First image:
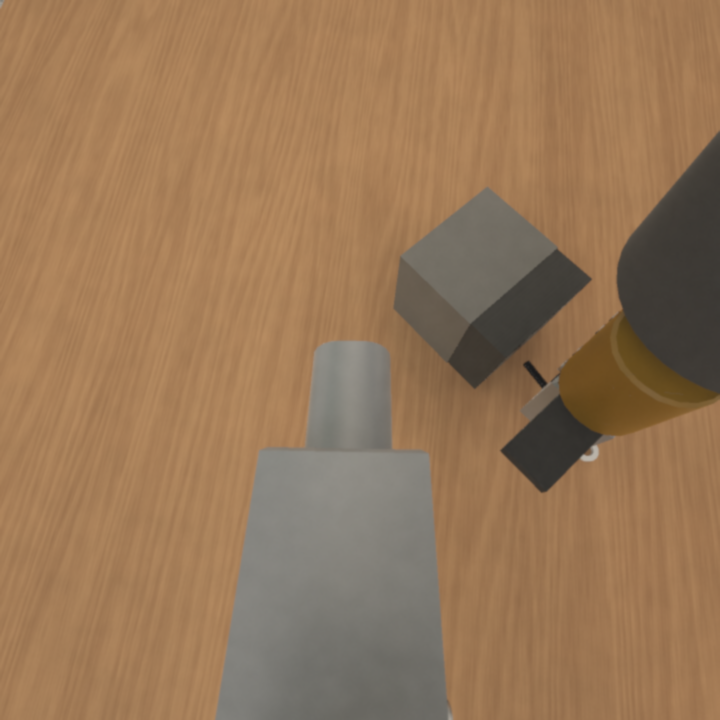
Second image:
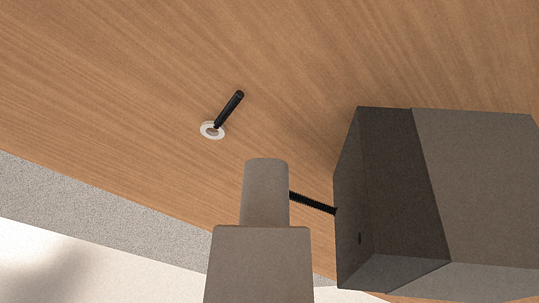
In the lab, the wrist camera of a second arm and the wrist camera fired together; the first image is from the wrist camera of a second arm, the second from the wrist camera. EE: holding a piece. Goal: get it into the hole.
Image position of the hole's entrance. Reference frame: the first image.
(520, 345)
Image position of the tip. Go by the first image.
(526, 362)
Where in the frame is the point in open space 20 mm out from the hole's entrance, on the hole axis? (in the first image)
(552, 376)
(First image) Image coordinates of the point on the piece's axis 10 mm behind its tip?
(538, 378)
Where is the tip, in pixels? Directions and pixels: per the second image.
(336, 212)
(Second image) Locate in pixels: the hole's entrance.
(359, 238)
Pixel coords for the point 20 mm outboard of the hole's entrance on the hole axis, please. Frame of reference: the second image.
(302, 233)
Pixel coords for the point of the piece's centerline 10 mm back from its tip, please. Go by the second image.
(310, 202)
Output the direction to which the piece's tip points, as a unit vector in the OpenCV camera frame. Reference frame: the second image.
[0.92, 0.31, -0.24]
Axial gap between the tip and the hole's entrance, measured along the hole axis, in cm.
0.8 cm
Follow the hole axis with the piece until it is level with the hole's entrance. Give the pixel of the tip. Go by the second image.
(357, 213)
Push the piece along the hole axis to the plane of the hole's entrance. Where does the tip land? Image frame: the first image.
(514, 351)
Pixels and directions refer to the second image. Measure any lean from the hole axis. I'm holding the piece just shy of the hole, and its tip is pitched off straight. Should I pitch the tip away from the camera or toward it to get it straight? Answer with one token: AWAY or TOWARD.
AWAY
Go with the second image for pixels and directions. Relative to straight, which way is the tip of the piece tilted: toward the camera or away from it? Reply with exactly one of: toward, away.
toward
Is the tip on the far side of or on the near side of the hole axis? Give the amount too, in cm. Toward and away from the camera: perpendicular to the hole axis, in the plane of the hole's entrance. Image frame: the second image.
Far side, 0.4 cm
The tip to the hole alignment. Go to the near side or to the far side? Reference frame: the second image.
Near side
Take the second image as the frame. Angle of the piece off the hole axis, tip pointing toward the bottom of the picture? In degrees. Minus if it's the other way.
16
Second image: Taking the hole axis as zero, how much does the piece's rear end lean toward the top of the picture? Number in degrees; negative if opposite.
16
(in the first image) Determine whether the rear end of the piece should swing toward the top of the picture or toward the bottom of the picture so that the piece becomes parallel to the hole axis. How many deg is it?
Up, 7 deg
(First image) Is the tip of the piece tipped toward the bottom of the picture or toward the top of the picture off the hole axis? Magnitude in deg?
Up, 7 deg
